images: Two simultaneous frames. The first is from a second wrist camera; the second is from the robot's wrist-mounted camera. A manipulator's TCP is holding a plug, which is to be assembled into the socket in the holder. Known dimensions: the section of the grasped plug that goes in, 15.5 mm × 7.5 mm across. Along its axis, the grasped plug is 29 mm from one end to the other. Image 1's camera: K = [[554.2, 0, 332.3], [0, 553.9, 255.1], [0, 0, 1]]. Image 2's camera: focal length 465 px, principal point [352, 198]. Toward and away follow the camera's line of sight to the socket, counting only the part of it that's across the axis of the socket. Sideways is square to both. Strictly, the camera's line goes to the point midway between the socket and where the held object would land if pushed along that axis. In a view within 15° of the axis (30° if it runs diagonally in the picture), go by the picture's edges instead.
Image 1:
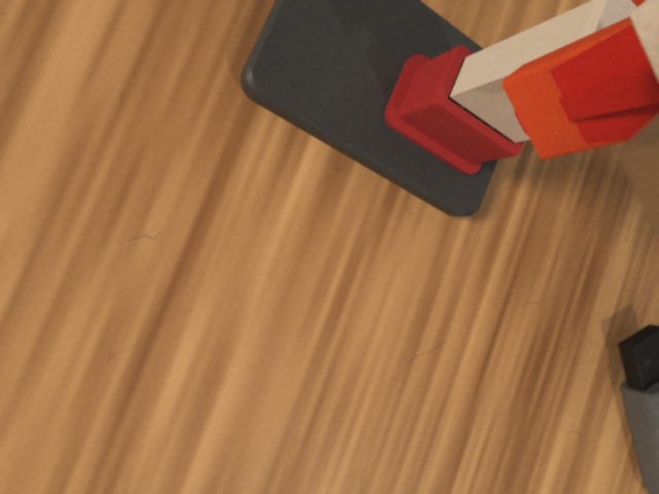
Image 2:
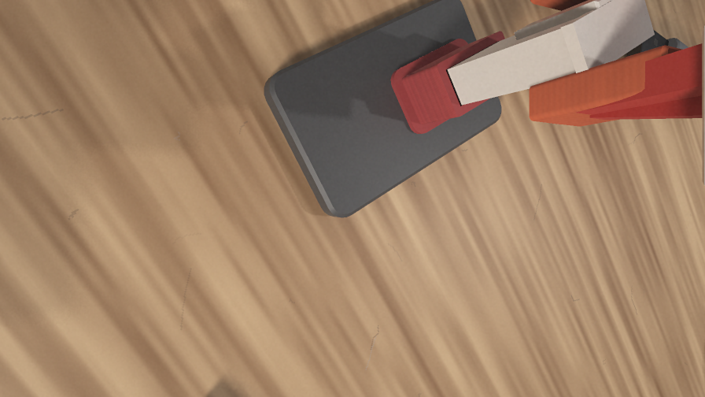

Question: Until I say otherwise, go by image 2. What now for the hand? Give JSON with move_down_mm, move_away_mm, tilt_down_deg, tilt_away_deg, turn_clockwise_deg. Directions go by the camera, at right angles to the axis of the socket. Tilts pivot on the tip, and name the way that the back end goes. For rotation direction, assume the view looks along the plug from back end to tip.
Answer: {"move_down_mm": 0.0, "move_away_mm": 0.1, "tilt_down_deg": 0, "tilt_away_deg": 0, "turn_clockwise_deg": 0}

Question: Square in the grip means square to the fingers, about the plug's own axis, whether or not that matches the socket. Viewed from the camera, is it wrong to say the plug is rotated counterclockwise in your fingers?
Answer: No

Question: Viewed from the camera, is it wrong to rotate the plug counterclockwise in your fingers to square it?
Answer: Yes
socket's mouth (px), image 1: [489, 102]
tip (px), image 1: [490, 101]
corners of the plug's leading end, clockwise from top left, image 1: [464, 57], [528, 105], [514, 142], [448, 97]
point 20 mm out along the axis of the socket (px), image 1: [586, 72]
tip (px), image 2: [480, 72]
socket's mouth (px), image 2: [480, 72]
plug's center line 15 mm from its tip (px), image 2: [540, 53]
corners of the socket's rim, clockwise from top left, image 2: [445, 69], [499, 40], [512, 75], [460, 106]
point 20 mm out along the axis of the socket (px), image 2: [564, 46]
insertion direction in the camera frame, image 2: [-0.45, -0.02, 0.89]
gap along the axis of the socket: 0.2 mm
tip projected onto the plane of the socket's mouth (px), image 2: [479, 72]
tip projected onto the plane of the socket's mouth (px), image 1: [489, 101]
